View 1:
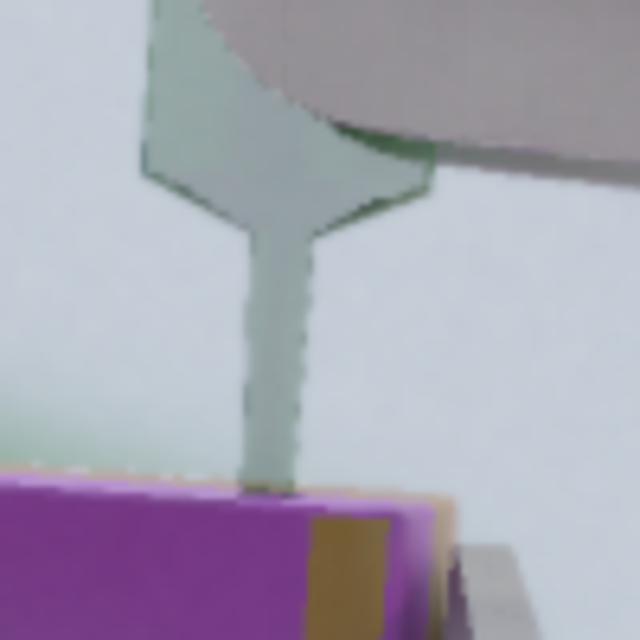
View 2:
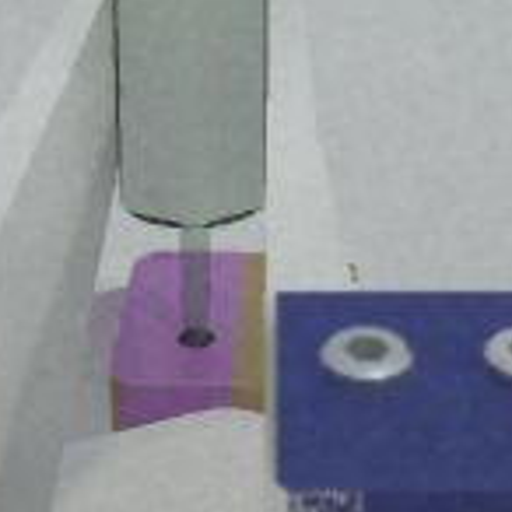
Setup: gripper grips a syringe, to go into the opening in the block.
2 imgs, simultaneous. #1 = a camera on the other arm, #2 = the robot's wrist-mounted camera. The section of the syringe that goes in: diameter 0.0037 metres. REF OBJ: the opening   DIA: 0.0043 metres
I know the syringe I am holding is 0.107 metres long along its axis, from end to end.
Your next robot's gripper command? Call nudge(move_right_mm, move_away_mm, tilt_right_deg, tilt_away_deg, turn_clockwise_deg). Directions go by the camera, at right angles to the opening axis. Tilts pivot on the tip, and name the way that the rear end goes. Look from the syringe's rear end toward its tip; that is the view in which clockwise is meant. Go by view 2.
nudge(0.0, 0.0, 0, 0, 0)

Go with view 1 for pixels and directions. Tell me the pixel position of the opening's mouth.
(266, 495)

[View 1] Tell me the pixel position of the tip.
(266, 492)

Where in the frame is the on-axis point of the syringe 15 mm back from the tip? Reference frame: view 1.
(283, 230)

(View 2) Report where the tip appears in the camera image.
(196, 337)

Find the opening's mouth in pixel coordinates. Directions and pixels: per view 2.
(196, 338)

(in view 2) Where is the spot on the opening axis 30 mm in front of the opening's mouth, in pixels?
(192, 91)

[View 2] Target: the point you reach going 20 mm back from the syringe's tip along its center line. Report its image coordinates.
(193, 174)

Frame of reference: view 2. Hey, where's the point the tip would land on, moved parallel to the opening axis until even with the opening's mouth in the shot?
(196, 338)

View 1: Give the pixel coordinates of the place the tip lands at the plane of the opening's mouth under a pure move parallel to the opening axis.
(266, 495)
